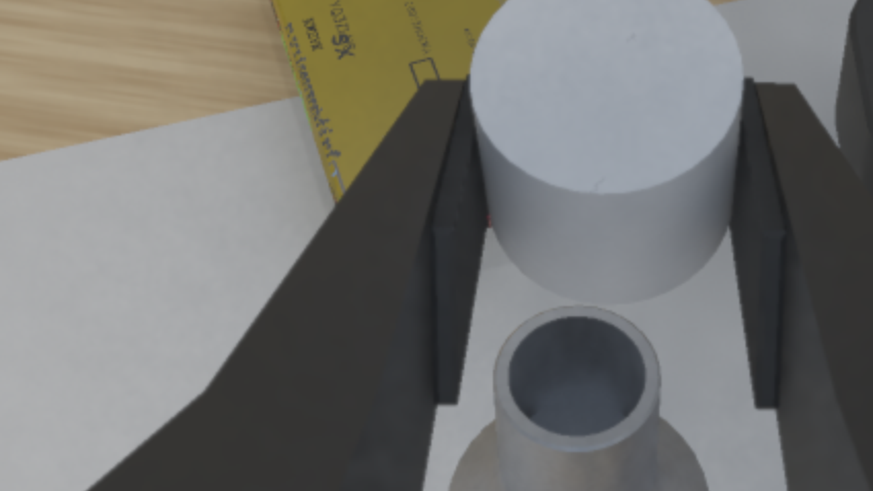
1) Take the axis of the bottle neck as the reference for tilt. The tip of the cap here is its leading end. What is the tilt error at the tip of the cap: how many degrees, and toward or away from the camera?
7° away from the camera
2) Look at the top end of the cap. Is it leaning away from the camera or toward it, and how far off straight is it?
Toward the camera, 7 degrees
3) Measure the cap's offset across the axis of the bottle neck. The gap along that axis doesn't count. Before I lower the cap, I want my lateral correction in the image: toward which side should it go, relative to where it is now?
The left.
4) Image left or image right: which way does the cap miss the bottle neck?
Image right
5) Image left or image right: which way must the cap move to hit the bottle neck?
Image left
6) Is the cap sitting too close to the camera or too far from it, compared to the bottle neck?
Too far
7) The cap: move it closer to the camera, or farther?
Closer
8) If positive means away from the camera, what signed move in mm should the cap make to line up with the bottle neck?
-2.1 mm
